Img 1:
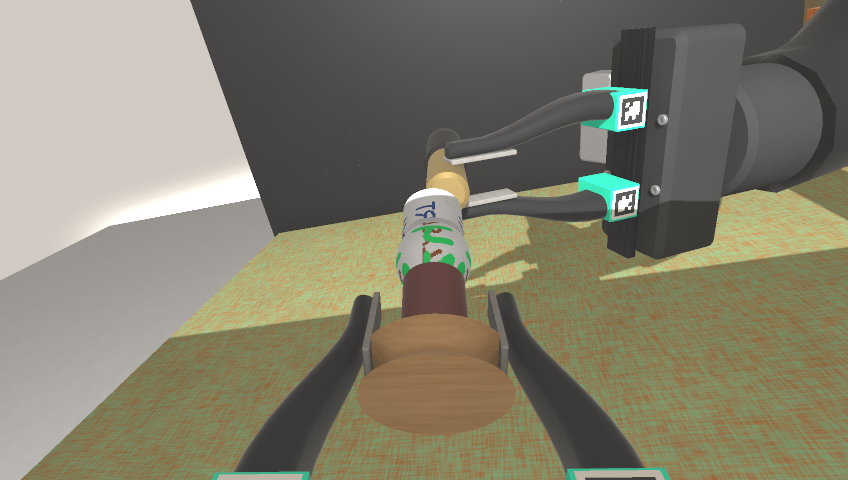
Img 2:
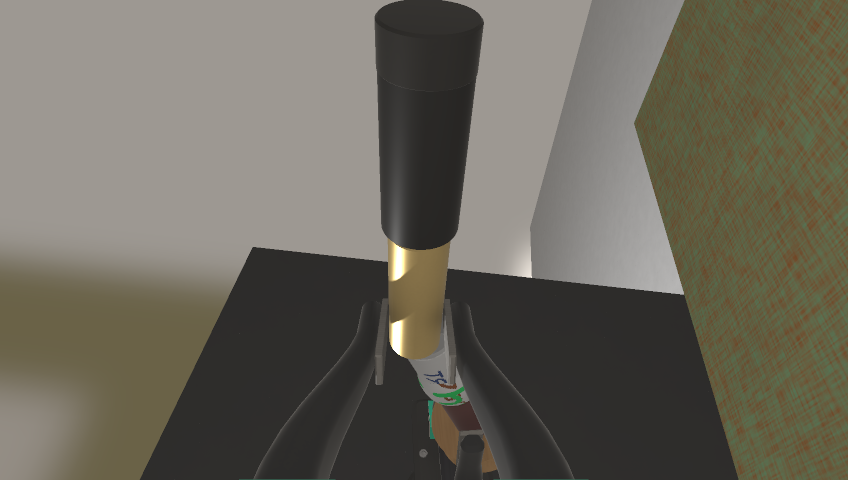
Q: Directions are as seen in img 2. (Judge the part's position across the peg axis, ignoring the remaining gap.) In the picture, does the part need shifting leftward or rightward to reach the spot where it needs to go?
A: It needs shifting leftward.
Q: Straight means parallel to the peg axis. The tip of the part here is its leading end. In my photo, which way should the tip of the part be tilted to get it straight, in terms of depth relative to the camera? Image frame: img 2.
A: Away from the camera
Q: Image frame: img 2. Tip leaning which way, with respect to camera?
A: Toward the camera.
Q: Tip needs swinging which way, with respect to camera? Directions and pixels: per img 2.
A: Away from the camera.
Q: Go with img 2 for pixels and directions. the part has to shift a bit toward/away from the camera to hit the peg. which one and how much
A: toward, 6.9 mm
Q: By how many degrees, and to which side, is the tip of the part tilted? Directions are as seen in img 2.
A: 21° to the left
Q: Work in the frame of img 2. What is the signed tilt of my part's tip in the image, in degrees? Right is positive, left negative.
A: -21°
